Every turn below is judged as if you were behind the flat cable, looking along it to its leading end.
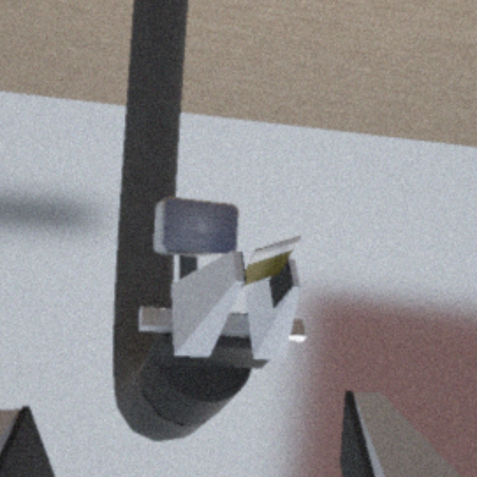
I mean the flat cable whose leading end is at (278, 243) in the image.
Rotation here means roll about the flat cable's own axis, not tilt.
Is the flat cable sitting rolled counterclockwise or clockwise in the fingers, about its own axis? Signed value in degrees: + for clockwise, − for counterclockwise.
24
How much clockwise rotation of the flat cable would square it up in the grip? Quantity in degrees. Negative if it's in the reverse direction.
-24
